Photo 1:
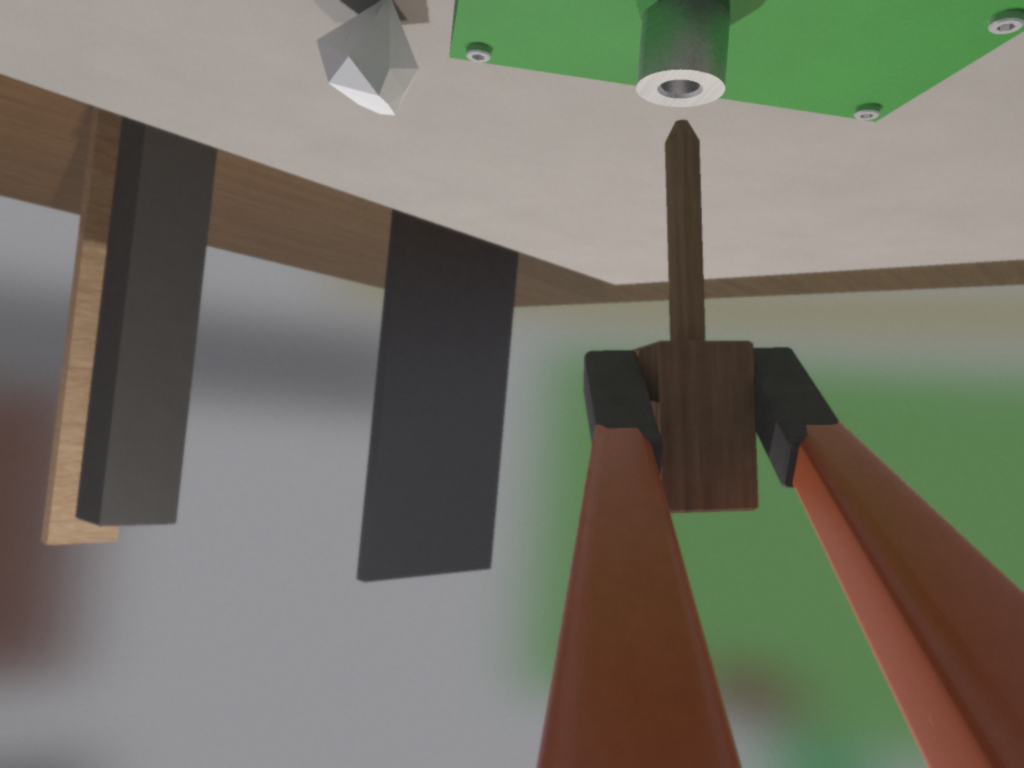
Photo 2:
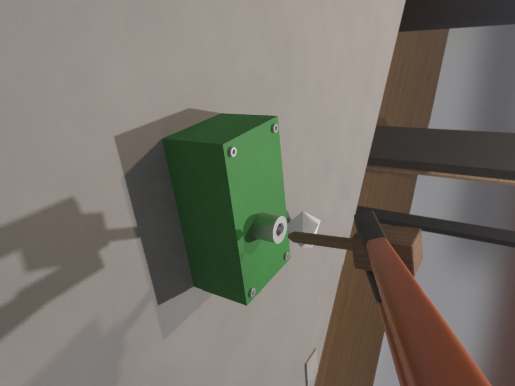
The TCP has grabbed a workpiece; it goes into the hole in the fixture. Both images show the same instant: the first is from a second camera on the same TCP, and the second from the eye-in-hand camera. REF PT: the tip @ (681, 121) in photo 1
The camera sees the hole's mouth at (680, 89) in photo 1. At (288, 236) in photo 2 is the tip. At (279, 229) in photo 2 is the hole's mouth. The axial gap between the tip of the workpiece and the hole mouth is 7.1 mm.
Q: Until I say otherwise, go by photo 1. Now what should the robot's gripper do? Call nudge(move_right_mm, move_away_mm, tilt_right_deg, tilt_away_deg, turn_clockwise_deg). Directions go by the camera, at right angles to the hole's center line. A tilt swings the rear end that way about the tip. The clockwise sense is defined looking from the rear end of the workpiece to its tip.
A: nudge(-0.7, 3.3, -6, -1, 0)
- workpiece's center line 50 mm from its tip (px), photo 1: (689, 416)
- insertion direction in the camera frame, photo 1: [0.09, -0.99, 0.06]
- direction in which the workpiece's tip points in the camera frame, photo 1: [-0.02, -1.00, 0.05]
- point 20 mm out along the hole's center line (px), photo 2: (313, 237)
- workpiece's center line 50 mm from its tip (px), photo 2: (383, 248)
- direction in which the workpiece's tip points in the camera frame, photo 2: [-0.81, -0.05, 0.58]
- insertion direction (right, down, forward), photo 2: [-0.83, -0.14, 0.53]
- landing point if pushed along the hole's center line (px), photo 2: (276, 233)
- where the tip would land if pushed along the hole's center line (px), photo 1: (684, 81)
